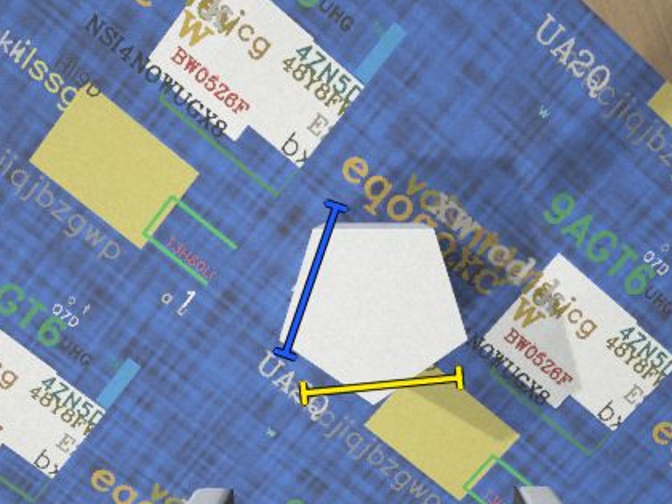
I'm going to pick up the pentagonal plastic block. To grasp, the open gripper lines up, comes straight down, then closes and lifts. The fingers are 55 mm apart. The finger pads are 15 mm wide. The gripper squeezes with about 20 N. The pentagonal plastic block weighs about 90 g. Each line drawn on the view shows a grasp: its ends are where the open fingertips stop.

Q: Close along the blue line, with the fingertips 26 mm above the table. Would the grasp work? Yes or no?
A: Yes
